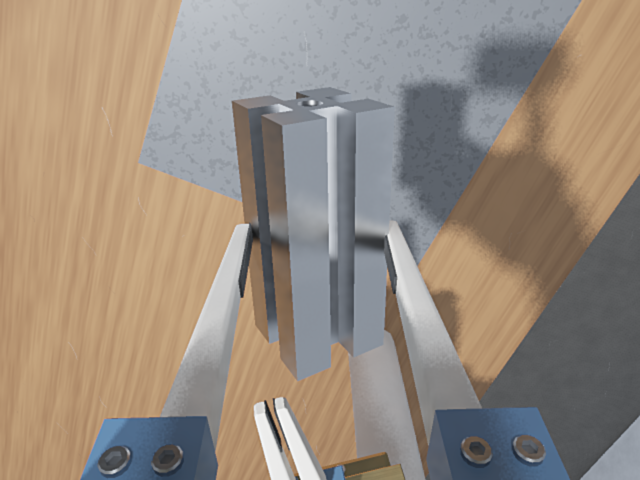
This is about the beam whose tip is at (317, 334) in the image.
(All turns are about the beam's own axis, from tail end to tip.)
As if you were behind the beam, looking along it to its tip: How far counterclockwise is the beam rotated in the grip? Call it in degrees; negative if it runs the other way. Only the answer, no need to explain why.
29
